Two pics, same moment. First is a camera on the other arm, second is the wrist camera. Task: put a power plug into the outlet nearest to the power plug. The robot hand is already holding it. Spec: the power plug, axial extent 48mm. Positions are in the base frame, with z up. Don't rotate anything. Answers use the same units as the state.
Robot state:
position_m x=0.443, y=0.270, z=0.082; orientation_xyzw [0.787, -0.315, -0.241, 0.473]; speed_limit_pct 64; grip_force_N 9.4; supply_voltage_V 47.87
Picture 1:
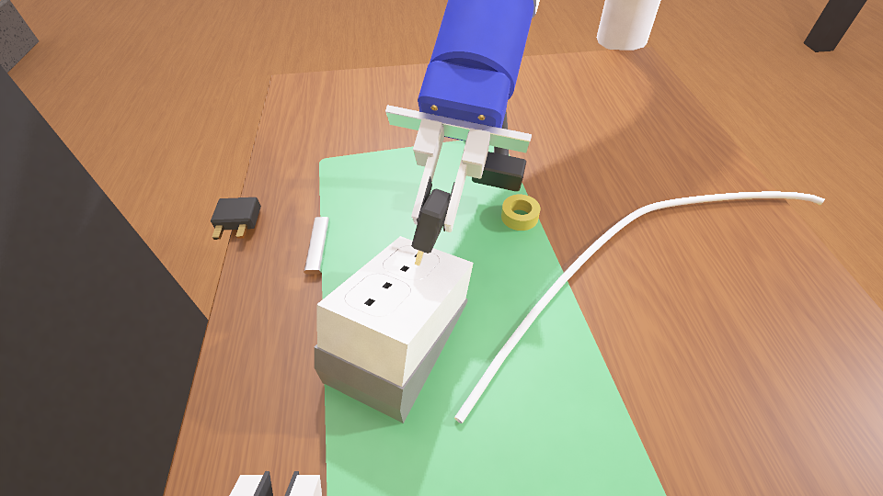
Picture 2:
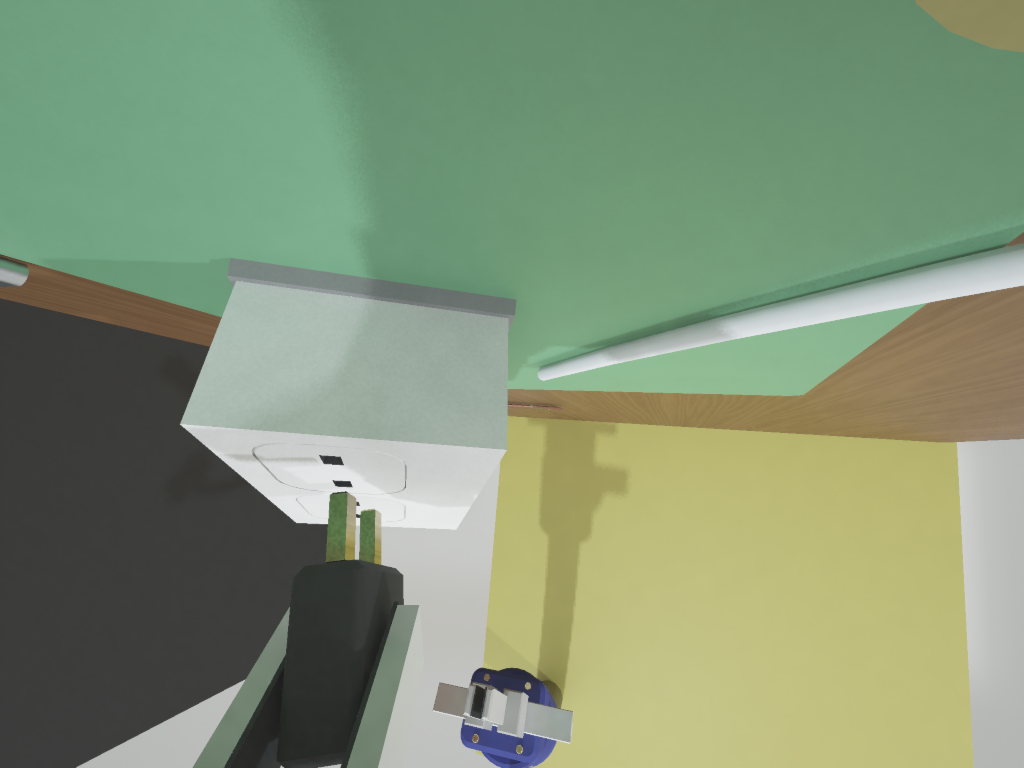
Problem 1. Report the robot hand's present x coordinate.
0.443
